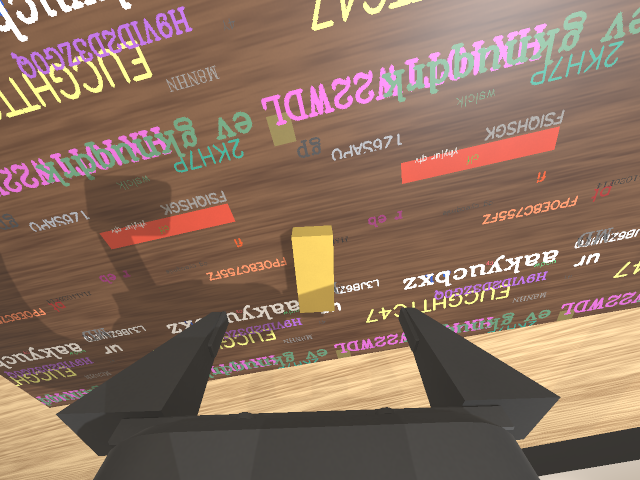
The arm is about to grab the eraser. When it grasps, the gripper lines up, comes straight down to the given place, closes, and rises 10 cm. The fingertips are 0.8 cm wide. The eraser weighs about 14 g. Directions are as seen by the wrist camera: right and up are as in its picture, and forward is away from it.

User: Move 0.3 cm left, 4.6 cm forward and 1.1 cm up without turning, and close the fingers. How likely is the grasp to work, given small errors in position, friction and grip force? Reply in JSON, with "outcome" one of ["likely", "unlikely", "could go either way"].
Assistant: {"outcome": "likely"}
